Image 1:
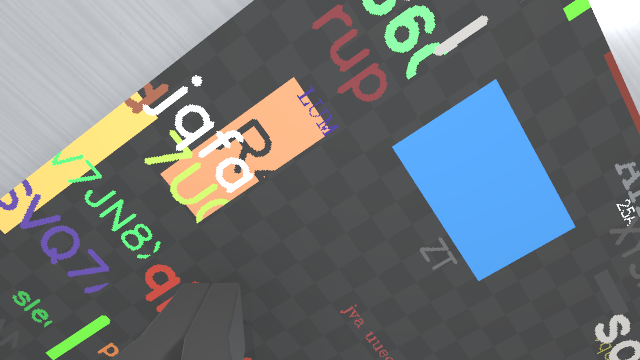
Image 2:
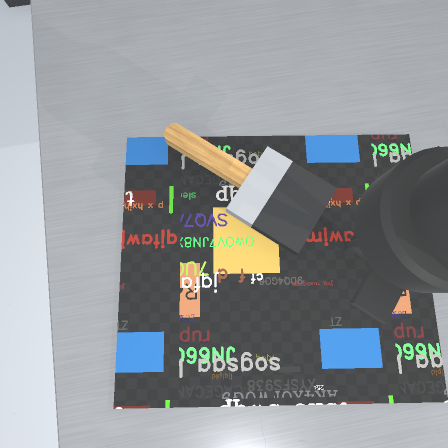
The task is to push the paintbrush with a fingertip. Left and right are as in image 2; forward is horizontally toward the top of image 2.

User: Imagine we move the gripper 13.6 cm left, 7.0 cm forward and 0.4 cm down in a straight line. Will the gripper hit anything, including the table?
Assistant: Yes.
